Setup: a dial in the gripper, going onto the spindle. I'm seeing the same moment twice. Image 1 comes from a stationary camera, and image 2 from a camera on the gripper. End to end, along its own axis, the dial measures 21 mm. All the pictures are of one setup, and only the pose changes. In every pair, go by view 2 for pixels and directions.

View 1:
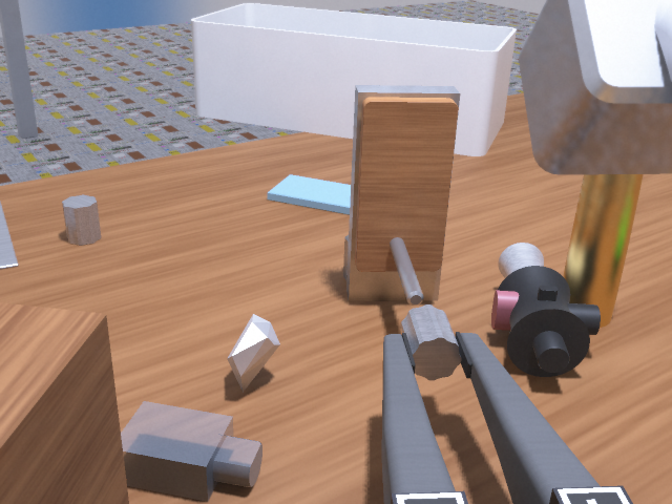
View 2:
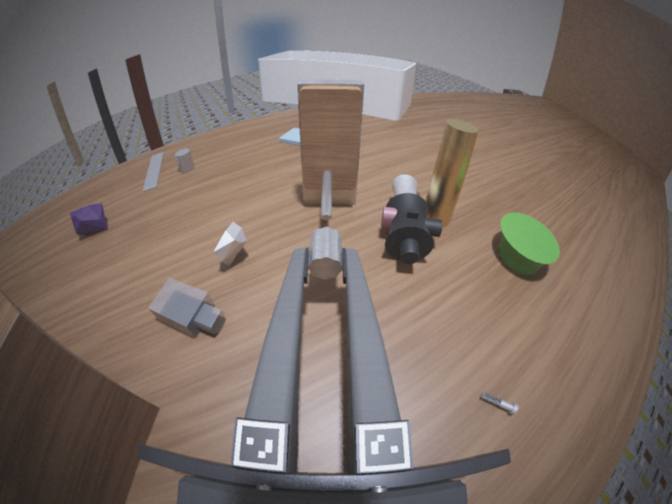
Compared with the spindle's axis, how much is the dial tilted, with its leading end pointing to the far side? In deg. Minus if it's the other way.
0
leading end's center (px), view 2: (325, 238)
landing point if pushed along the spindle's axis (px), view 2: (326, 217)

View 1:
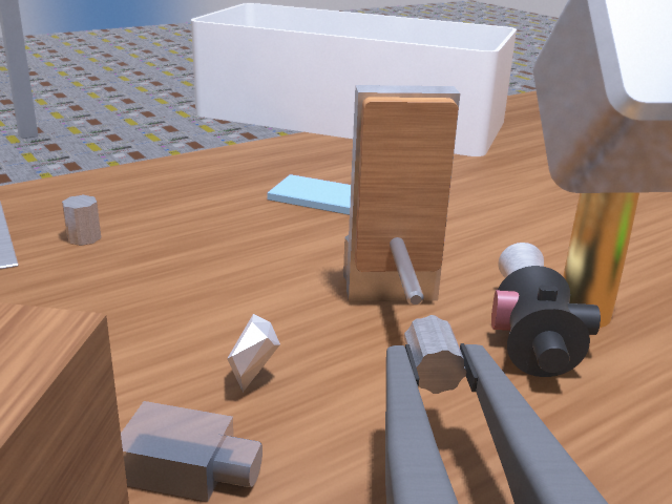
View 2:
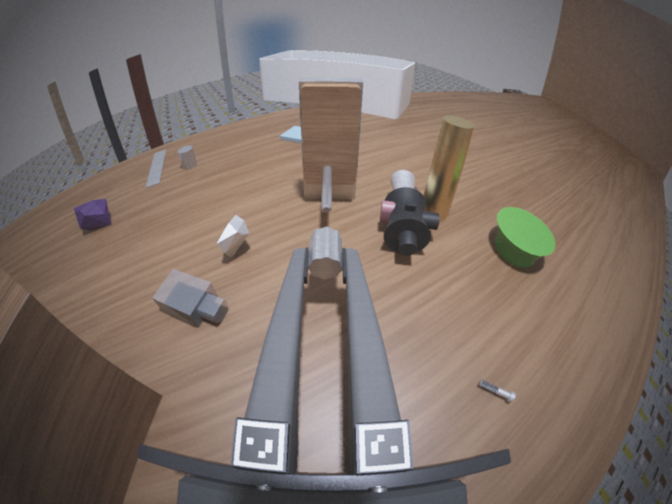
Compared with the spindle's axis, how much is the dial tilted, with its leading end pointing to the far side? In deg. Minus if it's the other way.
0
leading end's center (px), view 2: (325, 238)
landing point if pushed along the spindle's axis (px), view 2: (326, 209)

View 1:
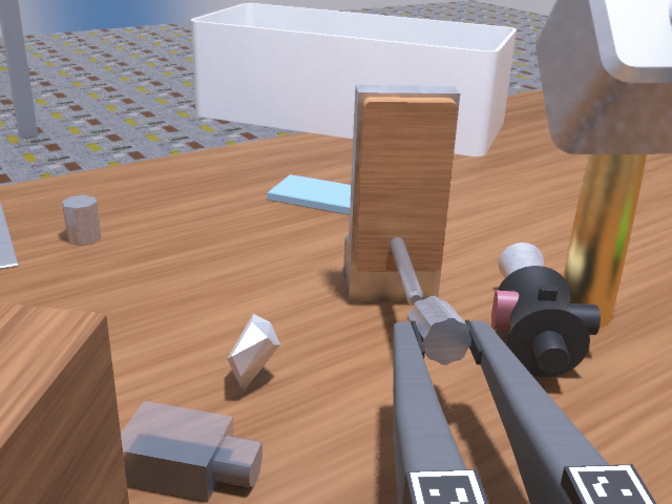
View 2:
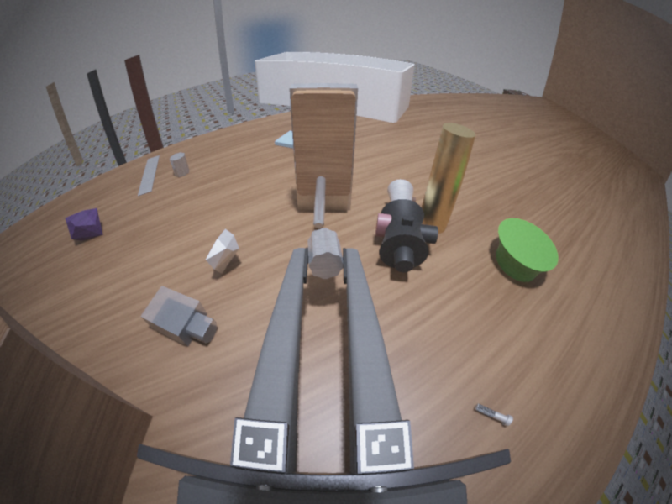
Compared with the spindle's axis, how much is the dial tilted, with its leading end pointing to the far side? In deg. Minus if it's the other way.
10
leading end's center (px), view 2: (323, 240)
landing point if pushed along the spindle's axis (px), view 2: (323, 226)

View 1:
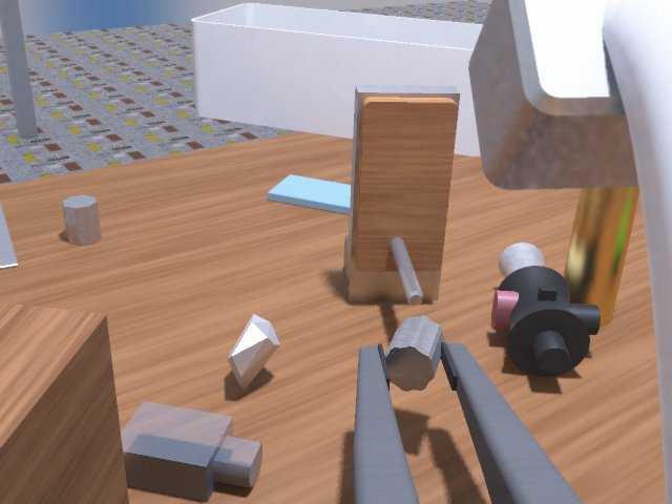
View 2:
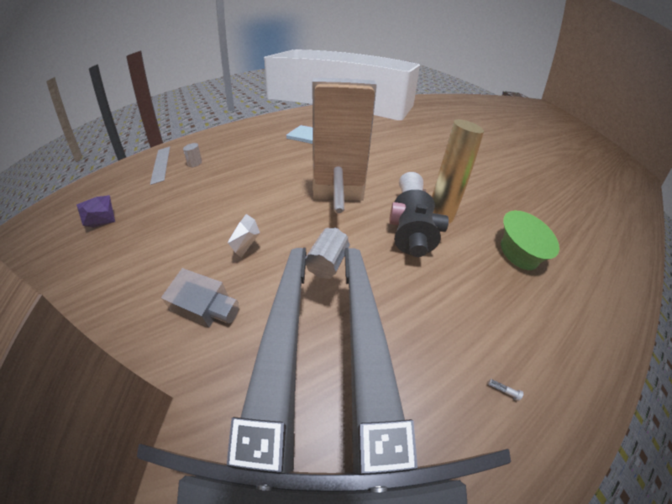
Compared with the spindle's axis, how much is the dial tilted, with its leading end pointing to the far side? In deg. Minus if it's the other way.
4
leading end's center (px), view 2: (335, 239)
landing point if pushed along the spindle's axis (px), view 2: (334, 210)
